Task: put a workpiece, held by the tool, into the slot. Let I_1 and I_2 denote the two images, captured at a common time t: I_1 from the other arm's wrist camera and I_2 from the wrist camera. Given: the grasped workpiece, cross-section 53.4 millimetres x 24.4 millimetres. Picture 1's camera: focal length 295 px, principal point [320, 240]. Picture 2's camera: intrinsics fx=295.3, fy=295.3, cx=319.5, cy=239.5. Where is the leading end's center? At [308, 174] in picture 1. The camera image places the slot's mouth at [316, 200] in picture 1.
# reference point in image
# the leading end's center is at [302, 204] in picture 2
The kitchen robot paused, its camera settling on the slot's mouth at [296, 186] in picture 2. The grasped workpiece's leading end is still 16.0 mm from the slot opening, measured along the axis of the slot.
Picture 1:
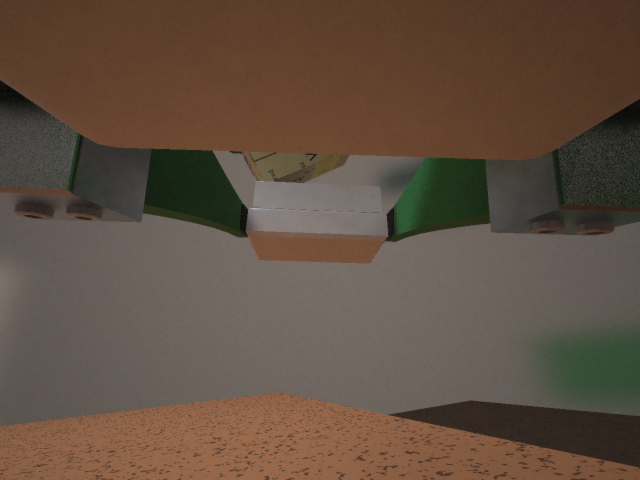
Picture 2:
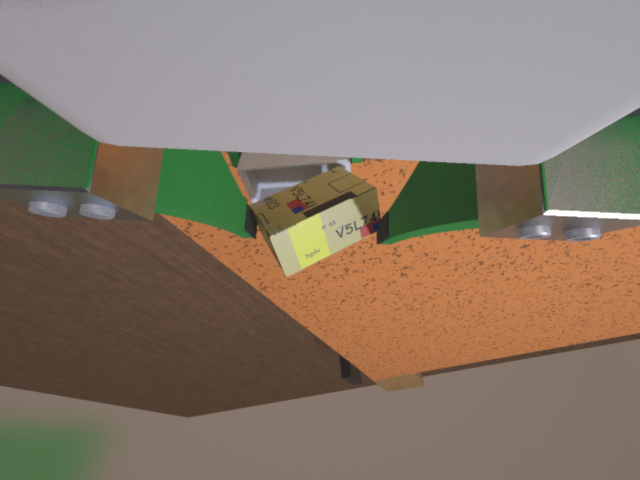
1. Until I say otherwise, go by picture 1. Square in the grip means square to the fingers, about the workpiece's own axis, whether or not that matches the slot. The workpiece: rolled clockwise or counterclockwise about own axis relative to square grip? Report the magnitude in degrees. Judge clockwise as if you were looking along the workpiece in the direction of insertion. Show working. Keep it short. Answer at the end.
Across its leading end, its midline runs from [264, 192] to [349, 156]
Square in the fingers, that would run from [266, 196] to [351, 150]
So it's rolled about 17° counterclockwise
So: 17 degrees counterclockwise

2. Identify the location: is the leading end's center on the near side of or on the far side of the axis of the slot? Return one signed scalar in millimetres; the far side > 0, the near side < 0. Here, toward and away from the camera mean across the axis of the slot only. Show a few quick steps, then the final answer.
Picture 1: leading end at [308, 174], slot at [316, 200]
Picture 2: leading end at [302, 204], slot at [296, 186]
Let g be the gap along the axis, d the offset away from picture 1's camera, and s the offset to the right in picture 1
s ≈ -5.0 mm
In picture 1 it looks 14.6 mm out along the axis: 0.85 g - 0.52 d - 0.01 s = 14.6
In picture 2 it looks 8.8 mm out along the axis: 0.67 g + 0.72 d + 0.18 s = 8.8
Solving: g = 16.2 mm, d = -1.6 mm
So: -1.6

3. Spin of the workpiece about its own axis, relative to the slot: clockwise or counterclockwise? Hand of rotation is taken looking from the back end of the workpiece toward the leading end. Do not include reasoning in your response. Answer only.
counterclockwise

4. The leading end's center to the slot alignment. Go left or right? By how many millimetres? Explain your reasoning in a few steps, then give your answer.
Leading end at [308, 174], slot at [316, 200]
Gap along the axis ≈ 16.0 mm
Pushed straight in, it lands at [307, 198]
Its miss has a component of 9.2 px left
Scale that way ≈ 1.86 px/mm
Offset = 9.2 / 1.86 = 4.9 mm
So: 4.9 mm right

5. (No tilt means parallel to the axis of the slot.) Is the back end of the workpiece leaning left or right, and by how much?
Left, 29°

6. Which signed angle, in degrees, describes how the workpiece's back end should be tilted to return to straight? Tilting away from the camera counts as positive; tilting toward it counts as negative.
+18°

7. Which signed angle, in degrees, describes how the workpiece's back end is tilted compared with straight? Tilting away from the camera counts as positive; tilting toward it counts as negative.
-18°
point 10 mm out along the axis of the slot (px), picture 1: [317, 184]
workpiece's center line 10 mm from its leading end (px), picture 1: [300, 158]
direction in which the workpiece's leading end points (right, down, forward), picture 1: [0.46, 0.89, -0.07]
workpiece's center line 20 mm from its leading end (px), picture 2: [317, 219]
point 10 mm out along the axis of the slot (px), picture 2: [294, 198]
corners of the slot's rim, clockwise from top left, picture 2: [244, 173], [341, 165], [344, 199], [257, 205]
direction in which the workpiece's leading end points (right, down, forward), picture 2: [-0.43, -0.47, 0.77]
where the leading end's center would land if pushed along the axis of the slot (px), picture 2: [304, 184]
